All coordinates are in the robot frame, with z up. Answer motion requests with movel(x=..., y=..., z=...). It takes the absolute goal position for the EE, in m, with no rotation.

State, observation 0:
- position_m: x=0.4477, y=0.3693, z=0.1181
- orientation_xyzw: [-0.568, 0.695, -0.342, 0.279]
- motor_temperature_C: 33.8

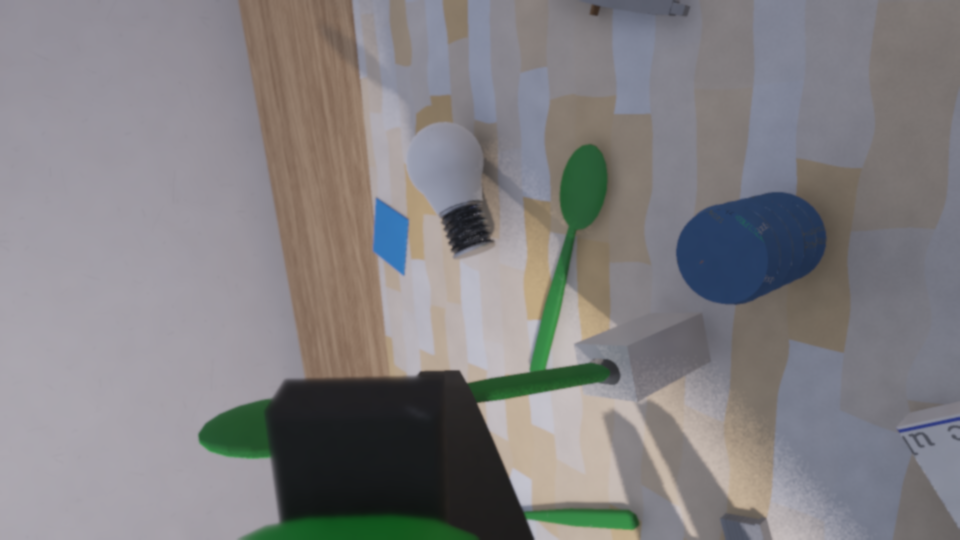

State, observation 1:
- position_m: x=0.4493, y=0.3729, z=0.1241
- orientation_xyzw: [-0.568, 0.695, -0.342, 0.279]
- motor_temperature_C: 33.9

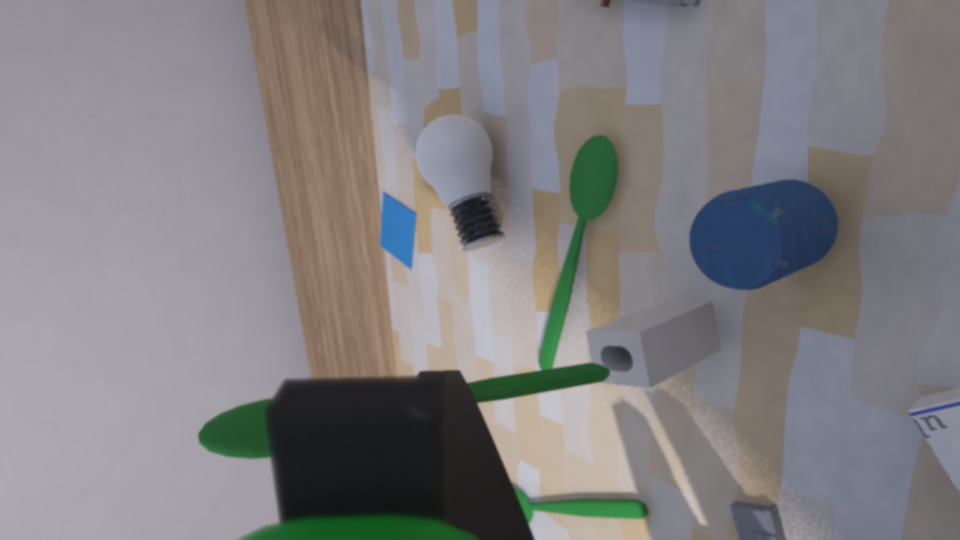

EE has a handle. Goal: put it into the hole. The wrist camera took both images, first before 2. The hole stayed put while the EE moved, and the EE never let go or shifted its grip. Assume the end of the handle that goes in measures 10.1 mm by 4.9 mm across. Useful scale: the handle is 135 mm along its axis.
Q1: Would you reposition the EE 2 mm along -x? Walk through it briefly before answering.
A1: Now at x=0.4493, y=0.3729, z=0.1241
Move by x=-0.0020, y=0.0000, z=0.0000
x: 0.4493 - 0.0020 = 0.4473
y: 0.3729 + 0.0000 = 0.3729
z: 0.1241 + 0.0000 = 0.1241
Answer: movel(x=0.4473, y=0.3729, z=0.1241)

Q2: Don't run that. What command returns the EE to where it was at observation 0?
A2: movel(x=0.4477, y=0.3693, z=0.1181)

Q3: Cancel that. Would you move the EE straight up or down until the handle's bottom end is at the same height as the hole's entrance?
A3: movel(x=0.4493, y=0.3729, z=0.1156)

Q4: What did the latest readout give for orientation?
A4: [-0.568, 0.695, -0.342, 0.279]
